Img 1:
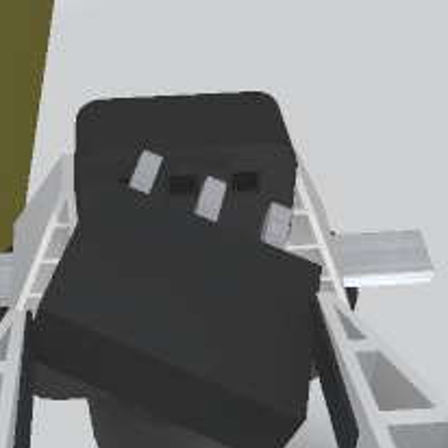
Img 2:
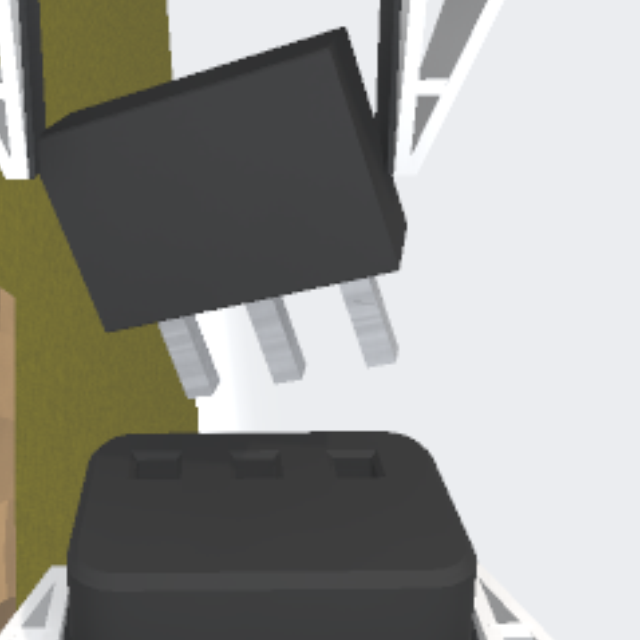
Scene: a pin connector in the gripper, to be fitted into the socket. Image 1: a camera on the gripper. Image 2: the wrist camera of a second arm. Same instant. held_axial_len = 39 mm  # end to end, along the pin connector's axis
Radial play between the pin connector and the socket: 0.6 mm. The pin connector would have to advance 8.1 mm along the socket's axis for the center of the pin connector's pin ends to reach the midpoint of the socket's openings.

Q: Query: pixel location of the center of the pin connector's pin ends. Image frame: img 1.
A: (214, 186)

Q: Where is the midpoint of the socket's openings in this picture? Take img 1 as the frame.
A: (182, 187)

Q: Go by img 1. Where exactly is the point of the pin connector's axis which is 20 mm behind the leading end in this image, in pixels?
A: (188, 275)

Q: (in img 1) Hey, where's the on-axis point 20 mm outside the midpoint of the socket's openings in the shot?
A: (194, 271)

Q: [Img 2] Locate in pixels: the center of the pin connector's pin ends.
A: (290, 374)

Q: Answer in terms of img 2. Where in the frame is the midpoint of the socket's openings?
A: (255, 464)

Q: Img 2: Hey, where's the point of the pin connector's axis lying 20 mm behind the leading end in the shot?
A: (238, 232)

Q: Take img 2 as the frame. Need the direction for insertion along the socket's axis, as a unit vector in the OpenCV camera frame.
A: [0.01, 0.96, 0.26]

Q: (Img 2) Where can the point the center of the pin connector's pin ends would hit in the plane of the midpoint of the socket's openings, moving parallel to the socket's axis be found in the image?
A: (289, 432)

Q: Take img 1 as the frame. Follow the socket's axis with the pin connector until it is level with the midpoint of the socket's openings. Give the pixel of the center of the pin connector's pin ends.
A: (208, 155)

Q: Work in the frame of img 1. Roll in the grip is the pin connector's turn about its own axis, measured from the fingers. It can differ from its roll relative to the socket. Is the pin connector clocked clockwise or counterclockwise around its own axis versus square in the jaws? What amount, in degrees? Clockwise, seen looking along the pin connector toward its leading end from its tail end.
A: 16° clockwise

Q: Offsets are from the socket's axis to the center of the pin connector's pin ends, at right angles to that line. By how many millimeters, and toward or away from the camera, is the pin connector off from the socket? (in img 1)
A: 6.9 mm toward the camera.

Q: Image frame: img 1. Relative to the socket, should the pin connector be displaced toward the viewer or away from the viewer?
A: Away from the viewer

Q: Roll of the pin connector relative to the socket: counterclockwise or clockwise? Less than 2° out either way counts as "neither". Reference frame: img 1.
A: Clockwise

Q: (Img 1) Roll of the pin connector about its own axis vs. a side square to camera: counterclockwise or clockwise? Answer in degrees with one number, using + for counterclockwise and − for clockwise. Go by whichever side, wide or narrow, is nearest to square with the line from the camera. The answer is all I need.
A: -6

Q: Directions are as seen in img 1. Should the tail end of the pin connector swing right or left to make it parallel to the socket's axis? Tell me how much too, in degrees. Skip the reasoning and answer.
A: 19° right

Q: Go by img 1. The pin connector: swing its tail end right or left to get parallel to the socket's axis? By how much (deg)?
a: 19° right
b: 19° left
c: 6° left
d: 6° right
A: a
